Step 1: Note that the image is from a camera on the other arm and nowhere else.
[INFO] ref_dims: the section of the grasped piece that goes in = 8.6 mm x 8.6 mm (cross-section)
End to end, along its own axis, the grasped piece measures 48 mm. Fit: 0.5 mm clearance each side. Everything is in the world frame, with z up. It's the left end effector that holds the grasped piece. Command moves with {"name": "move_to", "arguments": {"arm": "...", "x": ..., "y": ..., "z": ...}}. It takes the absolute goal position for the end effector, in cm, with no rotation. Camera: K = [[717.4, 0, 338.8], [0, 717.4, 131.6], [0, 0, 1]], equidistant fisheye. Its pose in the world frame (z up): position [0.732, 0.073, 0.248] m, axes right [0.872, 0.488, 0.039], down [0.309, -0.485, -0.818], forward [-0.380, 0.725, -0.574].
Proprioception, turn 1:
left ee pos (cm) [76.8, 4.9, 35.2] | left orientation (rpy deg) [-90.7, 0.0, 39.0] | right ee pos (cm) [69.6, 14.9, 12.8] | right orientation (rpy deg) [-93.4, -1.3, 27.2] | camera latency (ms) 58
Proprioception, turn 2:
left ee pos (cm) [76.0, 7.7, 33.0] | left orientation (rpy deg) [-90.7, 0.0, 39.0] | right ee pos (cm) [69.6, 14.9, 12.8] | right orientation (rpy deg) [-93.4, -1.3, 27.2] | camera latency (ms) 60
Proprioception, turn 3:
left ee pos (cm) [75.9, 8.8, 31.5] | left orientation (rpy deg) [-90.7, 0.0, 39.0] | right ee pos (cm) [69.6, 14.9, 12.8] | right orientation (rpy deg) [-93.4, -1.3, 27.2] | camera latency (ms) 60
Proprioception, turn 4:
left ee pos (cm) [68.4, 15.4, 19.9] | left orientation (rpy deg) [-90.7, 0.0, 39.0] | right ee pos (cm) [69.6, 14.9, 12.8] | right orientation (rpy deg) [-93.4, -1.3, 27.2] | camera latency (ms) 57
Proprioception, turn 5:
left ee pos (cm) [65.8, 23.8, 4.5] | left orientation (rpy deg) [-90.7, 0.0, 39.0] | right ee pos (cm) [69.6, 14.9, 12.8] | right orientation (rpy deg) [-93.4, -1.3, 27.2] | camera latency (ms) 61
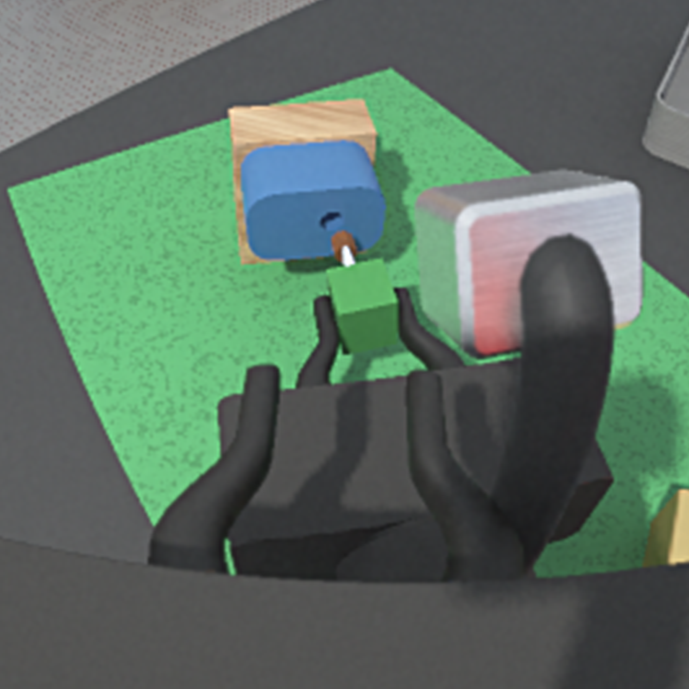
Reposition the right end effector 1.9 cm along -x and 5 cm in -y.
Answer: {"name": "move_to", "arguments": {"arm": "right", "x": 67.7, "y": 9.9, "z": 12.8}}
